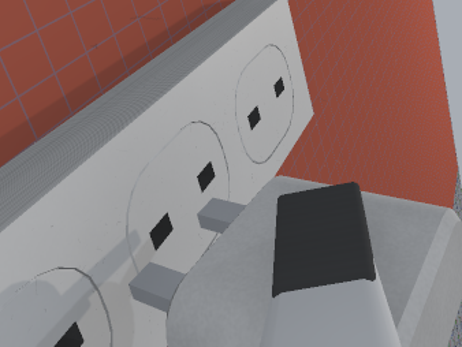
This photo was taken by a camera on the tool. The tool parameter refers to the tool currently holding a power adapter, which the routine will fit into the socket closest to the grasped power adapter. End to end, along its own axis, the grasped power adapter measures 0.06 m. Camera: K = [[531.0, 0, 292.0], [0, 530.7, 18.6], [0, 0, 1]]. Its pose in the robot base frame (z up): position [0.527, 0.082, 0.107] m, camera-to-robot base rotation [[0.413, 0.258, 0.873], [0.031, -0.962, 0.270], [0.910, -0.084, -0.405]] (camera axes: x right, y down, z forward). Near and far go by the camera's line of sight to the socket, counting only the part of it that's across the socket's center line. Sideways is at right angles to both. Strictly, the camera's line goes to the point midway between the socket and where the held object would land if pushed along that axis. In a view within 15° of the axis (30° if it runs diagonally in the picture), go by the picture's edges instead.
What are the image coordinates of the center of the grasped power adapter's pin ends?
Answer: (175, 243)
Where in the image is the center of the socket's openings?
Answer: (185, 202)
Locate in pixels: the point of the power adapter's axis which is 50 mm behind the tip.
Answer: (383, 307)
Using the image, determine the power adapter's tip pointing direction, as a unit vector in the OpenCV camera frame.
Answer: [-0.85, -0.01, 0.52]
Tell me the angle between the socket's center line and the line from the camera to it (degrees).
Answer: 55 deg
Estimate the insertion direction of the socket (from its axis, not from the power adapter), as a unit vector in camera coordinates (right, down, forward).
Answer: [-0.91, 0.08, 0.41]
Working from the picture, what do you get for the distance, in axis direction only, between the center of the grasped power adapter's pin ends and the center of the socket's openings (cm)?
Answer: 0.85 cm
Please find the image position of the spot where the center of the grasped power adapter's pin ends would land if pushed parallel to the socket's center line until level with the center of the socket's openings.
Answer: (145, 240)
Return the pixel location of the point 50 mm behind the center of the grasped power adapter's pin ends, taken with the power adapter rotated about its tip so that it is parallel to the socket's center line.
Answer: (393, 266)
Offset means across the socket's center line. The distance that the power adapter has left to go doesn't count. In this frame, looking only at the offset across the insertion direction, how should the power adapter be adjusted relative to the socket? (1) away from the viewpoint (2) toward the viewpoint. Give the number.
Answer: 1
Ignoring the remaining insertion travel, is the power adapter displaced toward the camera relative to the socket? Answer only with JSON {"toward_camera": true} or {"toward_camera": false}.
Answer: {"toward_camera": true}
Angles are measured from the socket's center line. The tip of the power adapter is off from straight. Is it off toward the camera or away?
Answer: away
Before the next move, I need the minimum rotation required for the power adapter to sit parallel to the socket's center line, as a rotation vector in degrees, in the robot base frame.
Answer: [-7, 6, 0]
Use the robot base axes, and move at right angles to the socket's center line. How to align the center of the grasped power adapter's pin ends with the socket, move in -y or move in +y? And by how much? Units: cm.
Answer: +y, 0.78 cm
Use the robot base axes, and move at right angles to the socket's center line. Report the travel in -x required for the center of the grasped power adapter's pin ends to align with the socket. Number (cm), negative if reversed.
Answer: -1.49
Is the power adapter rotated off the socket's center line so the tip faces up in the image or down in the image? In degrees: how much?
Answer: up, 8 deg
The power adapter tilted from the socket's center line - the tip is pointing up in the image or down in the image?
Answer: up
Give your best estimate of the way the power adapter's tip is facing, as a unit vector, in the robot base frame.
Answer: [0.10, 0.12, -0.99]
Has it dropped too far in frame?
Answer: Yes
